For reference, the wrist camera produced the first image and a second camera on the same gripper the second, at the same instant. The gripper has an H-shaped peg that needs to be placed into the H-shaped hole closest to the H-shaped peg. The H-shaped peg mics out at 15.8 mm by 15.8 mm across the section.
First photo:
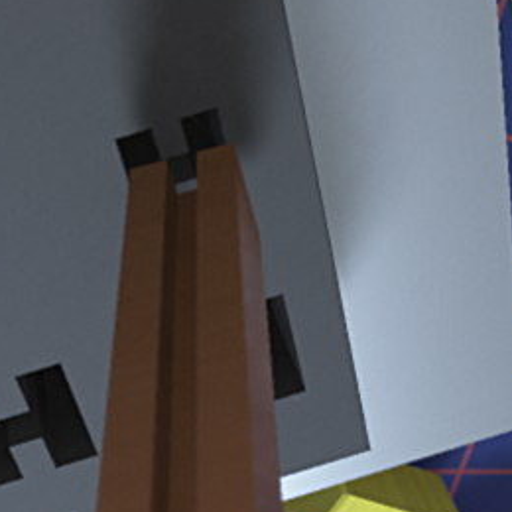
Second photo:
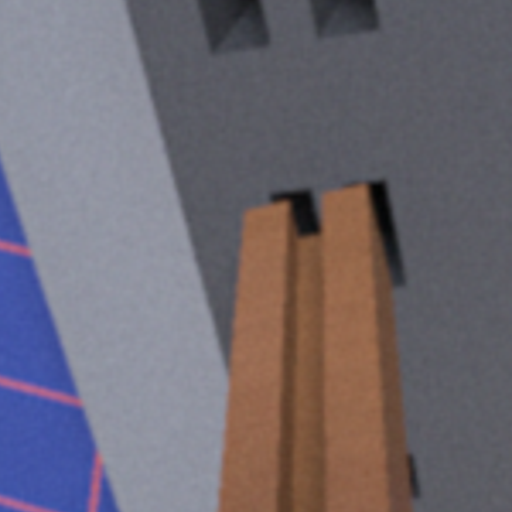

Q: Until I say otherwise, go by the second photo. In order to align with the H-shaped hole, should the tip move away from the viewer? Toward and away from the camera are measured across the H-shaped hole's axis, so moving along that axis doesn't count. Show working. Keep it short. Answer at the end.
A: The second photo: tip at [320, 246], H-shaped hole at [339, 240]
The first photo: tip at [196, 199], H-shaped hole at [179, 169]
Let g be the gap along the axis, d the offset away from the second photo's camera, and s the offset to the right in the second photo
s ≈ -2.0 mm
In the second photo it looks 1.6 mm out along the axis: 0.47 g + 0.88 d + 0.01 s = 1.6
In the first photo it looks 5.1 mm out along the axis: 0.48 g - 0.72 d - 0.49 s = 5.1
Solving: g = 6.3 mm, d = -1.5 mm
Answer: yes
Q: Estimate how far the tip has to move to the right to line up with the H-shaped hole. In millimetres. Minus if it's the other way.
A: +2.0
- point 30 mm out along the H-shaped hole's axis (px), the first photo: [216, 273]
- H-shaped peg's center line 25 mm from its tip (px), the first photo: [196, 287]
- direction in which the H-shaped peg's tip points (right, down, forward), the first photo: [0.00, -0.61, 0.79]
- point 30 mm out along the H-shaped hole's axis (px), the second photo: [296, 352]
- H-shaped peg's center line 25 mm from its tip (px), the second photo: [320, 349]
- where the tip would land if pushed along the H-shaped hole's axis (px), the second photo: [328, 225]
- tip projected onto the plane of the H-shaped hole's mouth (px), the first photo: [188, 180]
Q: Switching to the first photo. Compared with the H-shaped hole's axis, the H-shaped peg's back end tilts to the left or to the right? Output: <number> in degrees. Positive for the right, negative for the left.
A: -9
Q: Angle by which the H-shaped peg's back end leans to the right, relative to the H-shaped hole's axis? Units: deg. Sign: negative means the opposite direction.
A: -9
